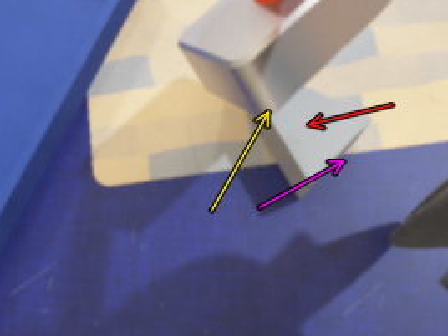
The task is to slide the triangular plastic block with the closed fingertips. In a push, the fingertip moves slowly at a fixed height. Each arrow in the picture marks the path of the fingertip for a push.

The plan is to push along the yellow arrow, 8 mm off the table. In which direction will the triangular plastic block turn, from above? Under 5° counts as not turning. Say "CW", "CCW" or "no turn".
CW

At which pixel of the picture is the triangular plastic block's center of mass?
[297, 127]

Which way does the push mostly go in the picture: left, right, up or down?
up

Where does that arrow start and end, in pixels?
From [211, 210] to [268, 112]
